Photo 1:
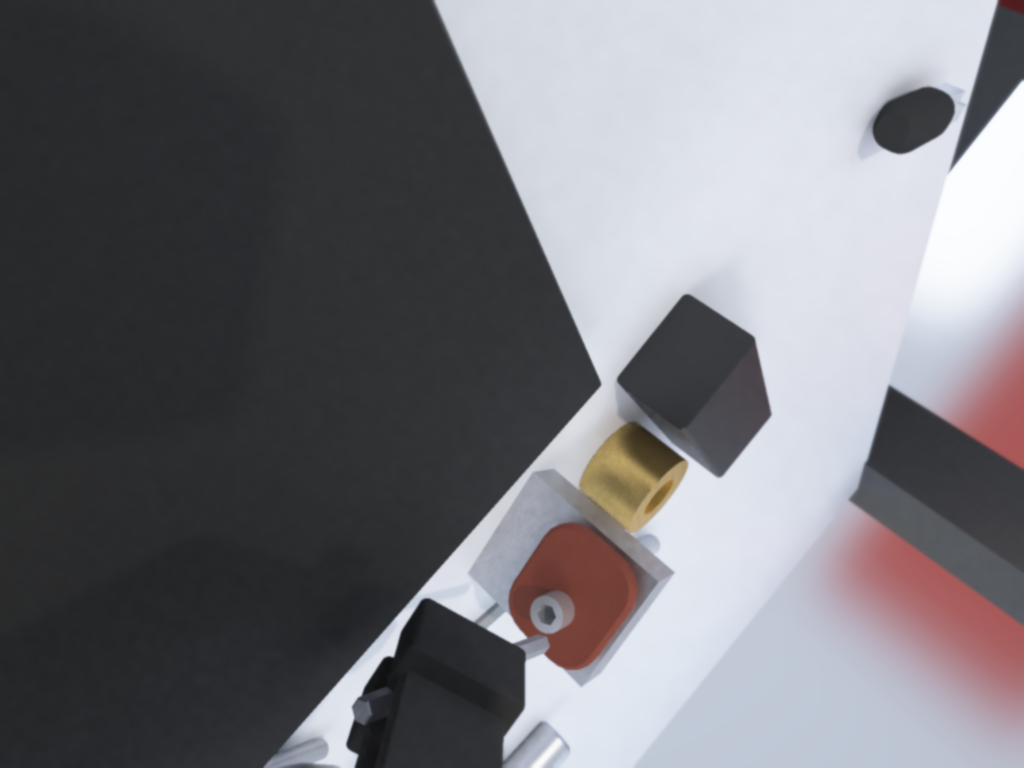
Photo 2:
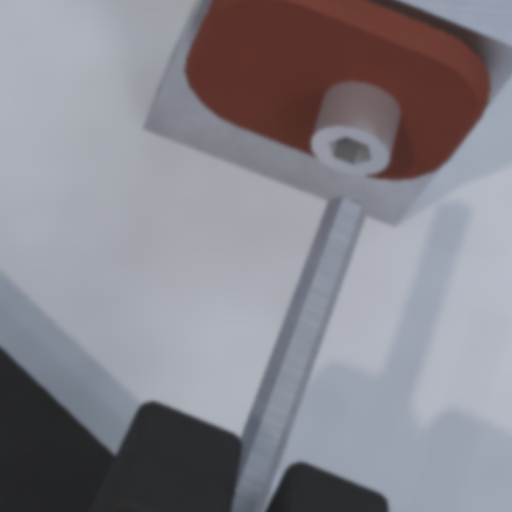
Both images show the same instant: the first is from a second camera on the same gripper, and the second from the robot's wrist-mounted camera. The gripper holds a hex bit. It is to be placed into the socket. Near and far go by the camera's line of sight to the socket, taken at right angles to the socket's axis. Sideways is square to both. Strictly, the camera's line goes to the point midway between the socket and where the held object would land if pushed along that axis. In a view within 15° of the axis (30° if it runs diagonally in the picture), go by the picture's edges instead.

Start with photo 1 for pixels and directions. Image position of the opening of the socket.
(546, 614)

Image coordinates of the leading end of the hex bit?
(541, 643)

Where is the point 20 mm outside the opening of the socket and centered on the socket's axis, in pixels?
(499, 637)

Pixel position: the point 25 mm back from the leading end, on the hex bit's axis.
(476, 667)

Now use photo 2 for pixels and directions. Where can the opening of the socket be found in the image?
(350, 151)

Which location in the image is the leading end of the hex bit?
(347, 206)

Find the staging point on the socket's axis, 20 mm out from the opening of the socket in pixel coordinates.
(304, 320)

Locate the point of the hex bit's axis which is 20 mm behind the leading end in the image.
(281, 391)

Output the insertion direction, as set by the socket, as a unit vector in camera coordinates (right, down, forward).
[0.21, -0.71, 0.67]

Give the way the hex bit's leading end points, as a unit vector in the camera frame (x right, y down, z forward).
[0.29, -0.72, 0.64]

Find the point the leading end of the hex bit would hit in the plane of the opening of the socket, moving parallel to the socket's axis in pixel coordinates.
(368, 126)

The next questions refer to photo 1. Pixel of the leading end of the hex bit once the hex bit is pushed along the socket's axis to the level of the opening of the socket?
(563, 631)

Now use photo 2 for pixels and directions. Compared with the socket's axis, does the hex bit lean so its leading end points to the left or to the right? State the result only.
right

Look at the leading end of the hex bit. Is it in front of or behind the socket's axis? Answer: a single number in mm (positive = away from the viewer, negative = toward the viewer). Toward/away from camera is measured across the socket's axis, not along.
-5.1

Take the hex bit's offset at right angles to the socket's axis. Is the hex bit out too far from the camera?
No

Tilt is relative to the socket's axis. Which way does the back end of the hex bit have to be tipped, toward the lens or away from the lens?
Toward the lens

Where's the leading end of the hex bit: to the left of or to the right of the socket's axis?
right

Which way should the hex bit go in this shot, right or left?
It should go left.

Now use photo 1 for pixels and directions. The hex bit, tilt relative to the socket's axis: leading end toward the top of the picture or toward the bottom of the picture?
down
